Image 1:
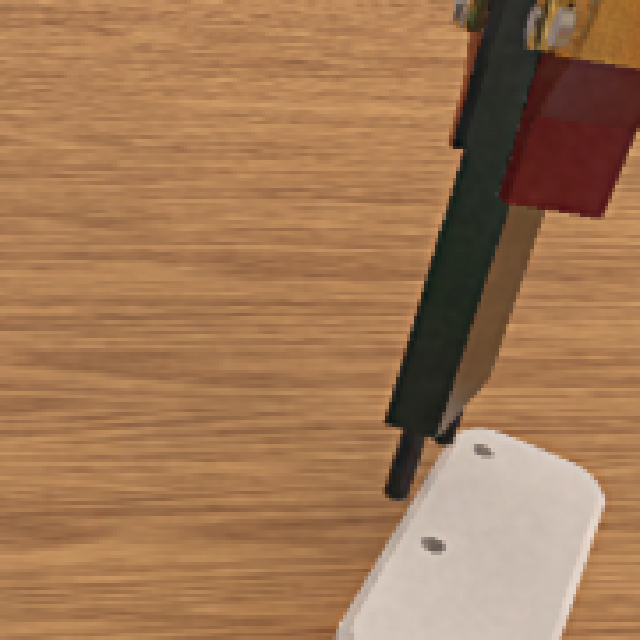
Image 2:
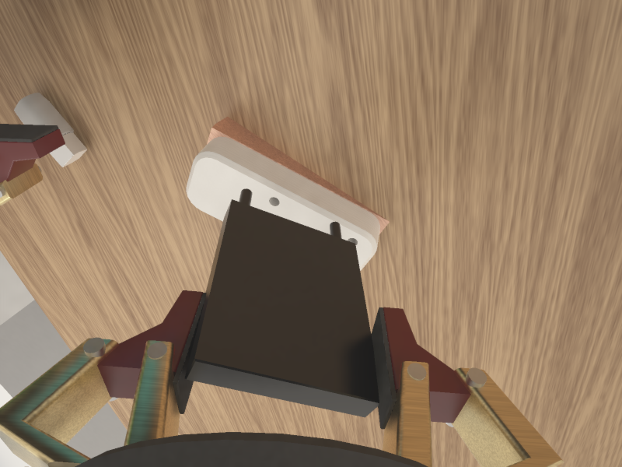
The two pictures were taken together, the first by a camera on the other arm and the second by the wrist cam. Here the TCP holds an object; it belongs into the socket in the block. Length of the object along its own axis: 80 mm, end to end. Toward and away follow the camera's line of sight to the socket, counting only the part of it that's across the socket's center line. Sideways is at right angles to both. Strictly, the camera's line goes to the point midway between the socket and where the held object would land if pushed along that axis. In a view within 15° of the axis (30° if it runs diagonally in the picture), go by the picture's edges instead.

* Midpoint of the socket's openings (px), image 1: (459,494)
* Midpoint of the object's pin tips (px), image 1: (420,467)
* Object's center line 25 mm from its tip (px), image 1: (459,344)
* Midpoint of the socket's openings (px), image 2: (313,222)
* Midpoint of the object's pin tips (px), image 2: (292,209)
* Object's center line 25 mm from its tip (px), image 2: (291,249)
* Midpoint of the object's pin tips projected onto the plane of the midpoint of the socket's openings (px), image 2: (298,196)
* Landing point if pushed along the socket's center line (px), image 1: (404,505)

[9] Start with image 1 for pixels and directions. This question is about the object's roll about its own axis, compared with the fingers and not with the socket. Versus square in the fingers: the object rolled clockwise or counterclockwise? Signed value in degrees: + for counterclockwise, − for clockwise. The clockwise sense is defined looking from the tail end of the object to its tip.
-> -20

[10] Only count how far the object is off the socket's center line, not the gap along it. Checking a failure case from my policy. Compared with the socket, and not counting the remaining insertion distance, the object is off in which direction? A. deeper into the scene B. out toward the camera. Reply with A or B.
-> B

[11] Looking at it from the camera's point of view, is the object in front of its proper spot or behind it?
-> front

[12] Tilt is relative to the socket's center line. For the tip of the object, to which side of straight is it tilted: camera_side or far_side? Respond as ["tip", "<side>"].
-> ["tip", "camera_side"]

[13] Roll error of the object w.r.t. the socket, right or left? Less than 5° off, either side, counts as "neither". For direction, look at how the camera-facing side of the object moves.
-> neither

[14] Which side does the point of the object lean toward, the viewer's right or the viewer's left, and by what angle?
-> The viewer's right, 6°

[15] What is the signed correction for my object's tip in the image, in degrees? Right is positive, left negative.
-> -6°

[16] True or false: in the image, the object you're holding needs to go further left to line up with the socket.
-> False

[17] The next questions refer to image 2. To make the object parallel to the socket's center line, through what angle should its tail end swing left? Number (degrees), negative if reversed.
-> 14
